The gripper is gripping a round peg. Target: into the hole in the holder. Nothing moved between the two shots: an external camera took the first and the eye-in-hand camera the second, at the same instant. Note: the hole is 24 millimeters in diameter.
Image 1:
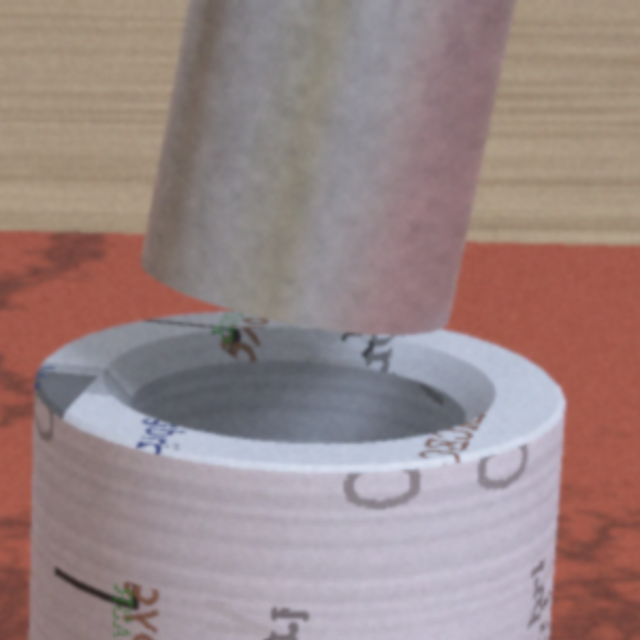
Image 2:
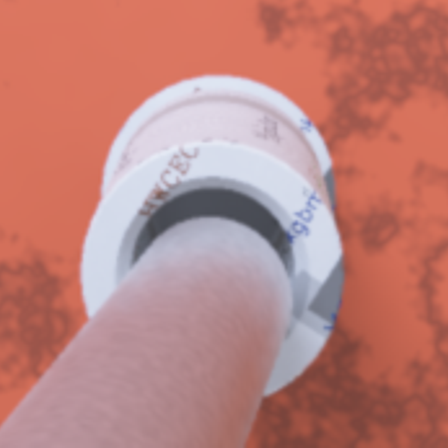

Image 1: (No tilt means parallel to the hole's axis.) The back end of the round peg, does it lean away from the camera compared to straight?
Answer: Yes

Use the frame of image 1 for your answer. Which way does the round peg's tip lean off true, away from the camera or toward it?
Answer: Toward
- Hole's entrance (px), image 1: [299, 382]
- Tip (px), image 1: [294, 289]
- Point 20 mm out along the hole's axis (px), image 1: [311, 106]
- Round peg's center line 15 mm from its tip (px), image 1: [335, 82]
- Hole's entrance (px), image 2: [212, 274]
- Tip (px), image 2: [212, 298]
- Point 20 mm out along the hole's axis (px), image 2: [209, 321]
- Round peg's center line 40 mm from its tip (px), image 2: [146, 412]
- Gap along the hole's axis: 7 mm
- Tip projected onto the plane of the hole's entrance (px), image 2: [213, 284]
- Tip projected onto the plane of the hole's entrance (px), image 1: [290, 377]
